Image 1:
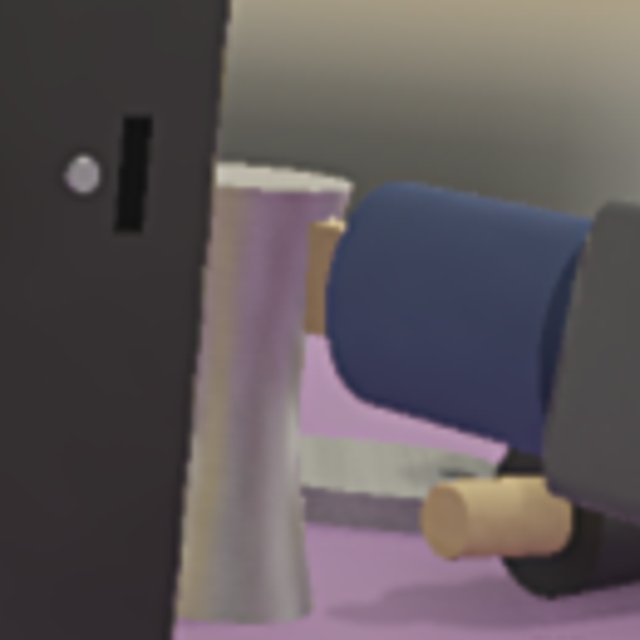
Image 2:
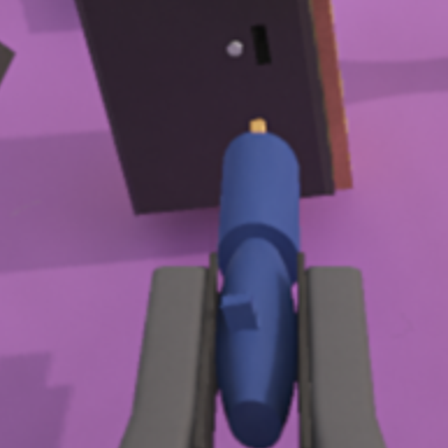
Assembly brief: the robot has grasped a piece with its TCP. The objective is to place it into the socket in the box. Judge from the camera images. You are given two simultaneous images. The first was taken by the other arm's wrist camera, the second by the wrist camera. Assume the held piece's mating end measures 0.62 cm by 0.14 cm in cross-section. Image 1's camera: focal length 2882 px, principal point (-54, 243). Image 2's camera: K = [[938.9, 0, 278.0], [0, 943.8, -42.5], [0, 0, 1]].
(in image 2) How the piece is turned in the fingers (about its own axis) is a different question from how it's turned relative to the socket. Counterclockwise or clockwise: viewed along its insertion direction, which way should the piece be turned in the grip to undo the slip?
It should be turned clockwise in the grip.
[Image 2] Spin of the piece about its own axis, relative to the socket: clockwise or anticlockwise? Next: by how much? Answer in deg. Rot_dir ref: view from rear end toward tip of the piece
anticlockwise, 3°
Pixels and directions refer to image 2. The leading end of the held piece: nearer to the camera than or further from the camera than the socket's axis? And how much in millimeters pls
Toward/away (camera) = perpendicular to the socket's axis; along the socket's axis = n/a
further, 3.3 mm
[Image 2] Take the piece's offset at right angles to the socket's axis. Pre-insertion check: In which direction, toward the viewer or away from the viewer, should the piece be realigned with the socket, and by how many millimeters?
Toward the viewer, 3.3 mm
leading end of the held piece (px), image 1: (315, 276)
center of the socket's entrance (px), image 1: (133, 174)
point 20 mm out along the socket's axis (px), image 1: (361, 225)
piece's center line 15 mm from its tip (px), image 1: (511, 324)
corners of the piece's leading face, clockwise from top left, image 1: (308, 220), (327, 219), (321, 330), (302, 332)
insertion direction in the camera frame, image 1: [-0.56, -0.16, 0.81]
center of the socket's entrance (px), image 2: (261, 45)
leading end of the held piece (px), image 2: (261, 137)
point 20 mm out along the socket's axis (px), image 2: (258, 133)
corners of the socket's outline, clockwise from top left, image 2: (250, 25), (265, 23), (272, 63), (257, 65)
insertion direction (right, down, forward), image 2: [0.00, -0.49, 0.87]
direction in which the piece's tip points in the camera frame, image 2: [0.00, -0.49, 0.87]
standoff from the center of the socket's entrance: 16.8 mm
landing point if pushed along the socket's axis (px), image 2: (263, 63)
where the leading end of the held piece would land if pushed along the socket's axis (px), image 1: (127, 229)
